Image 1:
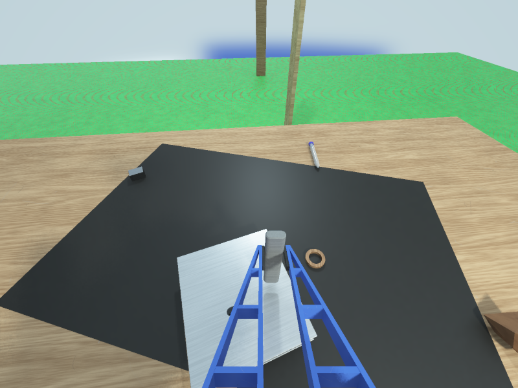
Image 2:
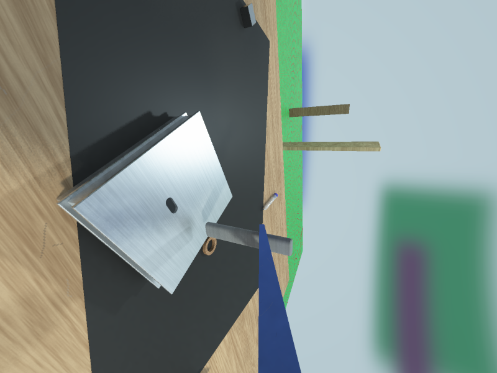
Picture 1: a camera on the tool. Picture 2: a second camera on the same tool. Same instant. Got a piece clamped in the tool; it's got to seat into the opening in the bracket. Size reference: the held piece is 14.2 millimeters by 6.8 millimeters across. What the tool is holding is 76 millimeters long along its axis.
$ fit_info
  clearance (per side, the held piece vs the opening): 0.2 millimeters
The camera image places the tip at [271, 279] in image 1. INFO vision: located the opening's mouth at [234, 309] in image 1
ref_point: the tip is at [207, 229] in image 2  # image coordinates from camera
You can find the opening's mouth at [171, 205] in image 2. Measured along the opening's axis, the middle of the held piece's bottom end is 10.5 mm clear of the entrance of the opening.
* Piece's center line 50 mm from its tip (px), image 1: [273, 253]
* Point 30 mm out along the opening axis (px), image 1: [231, 298]
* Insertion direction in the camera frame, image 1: [0.00, 0.70, 0.72]
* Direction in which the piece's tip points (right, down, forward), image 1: [-0.01, 0.70, 0.71]
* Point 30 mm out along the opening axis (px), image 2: [203, 211]
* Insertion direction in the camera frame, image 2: [-0.90, -0.09, 0.42]
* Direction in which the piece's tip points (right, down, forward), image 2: [-0.91, -0.09, 0.42]
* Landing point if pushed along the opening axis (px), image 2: [198, 226]
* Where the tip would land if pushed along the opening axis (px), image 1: [270, 283]

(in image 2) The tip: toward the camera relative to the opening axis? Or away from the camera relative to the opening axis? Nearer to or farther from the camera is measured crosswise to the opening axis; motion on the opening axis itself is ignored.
Away

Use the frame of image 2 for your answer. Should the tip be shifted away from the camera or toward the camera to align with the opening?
Toward

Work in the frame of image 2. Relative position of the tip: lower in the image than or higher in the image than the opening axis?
Lower

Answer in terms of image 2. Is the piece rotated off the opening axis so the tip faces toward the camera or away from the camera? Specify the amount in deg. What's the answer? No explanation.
Toward, 0.5 deg

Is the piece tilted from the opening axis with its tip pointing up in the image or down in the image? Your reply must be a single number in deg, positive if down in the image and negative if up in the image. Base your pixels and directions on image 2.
-0.1

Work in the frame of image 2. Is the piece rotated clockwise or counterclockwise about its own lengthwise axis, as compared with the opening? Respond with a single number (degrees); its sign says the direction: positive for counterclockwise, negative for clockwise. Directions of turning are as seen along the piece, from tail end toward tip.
-20.8

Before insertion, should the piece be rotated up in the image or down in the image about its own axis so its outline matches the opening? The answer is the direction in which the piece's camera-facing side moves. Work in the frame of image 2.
Down
